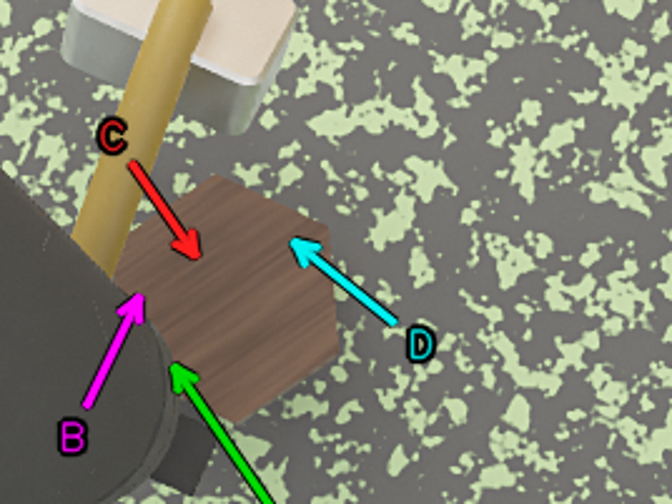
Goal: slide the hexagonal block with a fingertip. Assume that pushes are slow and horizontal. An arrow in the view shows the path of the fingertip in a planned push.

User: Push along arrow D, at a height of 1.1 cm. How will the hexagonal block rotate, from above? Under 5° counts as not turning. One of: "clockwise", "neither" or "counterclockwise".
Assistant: counterclockwise
